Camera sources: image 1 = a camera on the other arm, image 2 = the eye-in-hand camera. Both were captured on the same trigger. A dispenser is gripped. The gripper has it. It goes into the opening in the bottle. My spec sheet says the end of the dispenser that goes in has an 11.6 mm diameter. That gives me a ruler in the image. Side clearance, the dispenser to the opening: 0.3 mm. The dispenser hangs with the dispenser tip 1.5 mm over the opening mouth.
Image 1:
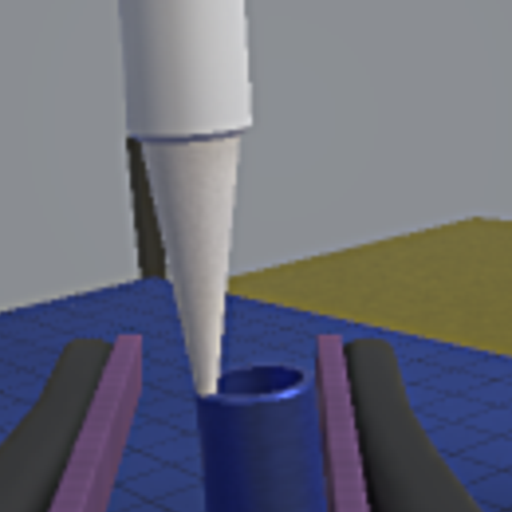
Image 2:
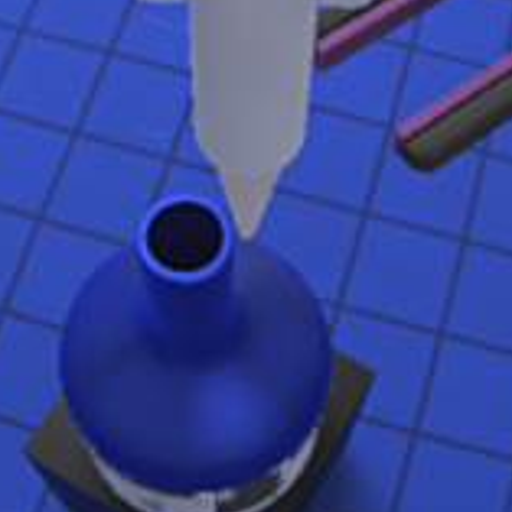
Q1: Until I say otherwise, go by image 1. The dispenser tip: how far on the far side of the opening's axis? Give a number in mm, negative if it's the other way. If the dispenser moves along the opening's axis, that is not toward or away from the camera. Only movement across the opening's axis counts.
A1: -7.6
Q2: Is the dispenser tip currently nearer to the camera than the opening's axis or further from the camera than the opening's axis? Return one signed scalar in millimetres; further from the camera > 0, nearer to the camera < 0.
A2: -7.6
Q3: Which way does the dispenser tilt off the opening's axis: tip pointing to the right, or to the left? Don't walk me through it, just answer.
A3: Left
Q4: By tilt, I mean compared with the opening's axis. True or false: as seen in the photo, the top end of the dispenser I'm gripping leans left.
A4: False
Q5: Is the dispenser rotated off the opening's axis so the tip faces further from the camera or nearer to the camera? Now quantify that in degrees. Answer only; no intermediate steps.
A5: Further, 1.4°
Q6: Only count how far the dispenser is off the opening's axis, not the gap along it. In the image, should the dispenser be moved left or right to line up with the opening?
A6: Right
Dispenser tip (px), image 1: (206, 391)
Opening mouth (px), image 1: (254, 380)
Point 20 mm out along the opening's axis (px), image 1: (240, 222)
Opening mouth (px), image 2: (184, 236)
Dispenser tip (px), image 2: (247, 231)
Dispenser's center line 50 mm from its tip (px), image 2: (251, 48)
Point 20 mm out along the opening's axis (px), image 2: (179, 180)
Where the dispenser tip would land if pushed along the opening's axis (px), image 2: (247, 235)
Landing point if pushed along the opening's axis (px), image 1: (207, 404)
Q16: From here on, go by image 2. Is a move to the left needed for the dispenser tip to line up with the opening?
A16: Yes
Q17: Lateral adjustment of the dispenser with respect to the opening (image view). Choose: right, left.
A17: Left
